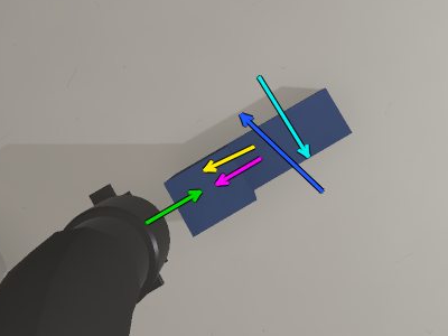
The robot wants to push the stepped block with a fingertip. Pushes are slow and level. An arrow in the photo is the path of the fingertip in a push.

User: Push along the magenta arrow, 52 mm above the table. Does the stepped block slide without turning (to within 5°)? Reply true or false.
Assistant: true

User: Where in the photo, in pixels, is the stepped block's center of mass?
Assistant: (237, 170)

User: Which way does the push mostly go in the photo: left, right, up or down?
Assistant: left
